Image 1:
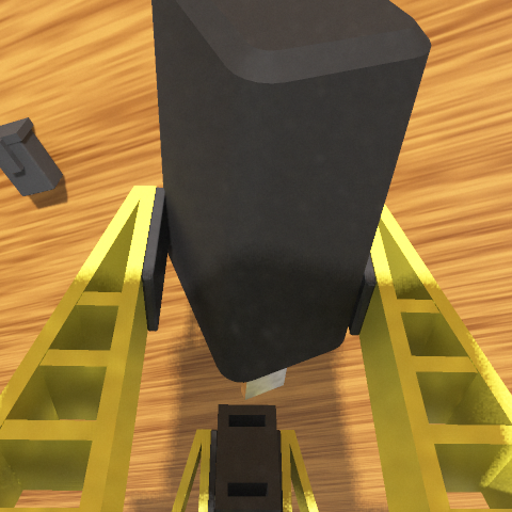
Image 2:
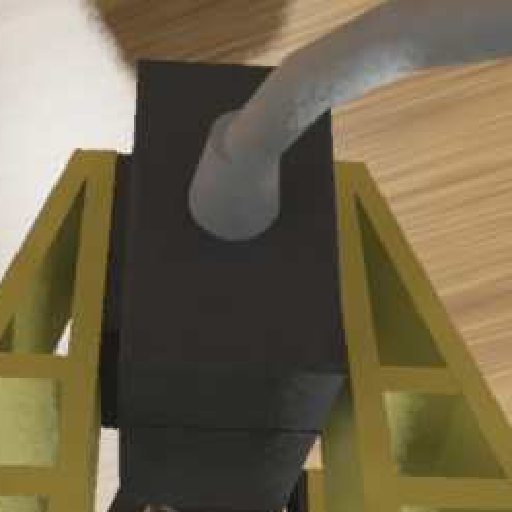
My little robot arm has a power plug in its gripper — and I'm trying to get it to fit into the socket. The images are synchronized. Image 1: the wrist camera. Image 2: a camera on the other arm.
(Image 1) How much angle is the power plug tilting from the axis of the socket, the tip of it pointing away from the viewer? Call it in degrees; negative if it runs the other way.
+2

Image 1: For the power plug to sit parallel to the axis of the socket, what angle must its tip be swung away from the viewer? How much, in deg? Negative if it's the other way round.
-2

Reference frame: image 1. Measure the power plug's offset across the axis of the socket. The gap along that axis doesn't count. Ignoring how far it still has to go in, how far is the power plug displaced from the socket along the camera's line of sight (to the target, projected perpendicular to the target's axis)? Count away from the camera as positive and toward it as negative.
+2.4 mm

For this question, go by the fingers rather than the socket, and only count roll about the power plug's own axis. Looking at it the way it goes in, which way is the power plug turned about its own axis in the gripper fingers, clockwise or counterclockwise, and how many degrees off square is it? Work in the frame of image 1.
23° counterclockwise

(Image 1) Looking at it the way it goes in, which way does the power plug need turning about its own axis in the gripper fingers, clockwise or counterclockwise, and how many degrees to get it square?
23° clockwise

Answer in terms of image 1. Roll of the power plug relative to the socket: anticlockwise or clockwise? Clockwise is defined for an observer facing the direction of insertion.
anticlockwise
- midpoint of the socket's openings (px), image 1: (247, 453)
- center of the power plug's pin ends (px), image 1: (245, 354)
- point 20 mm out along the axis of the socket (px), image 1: (254, 396)
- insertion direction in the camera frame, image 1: [-0.06, 0.76, 0.65]
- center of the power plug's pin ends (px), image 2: (205, 459)
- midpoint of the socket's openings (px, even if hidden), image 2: (204, 374)
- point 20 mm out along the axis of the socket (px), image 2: (190, 459)
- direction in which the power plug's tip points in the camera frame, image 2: [0.08, -0.57, -0.82]
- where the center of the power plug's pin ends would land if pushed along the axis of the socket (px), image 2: (229, 343)
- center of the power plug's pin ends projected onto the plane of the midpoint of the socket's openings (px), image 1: (237, 439)

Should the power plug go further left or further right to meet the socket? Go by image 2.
left
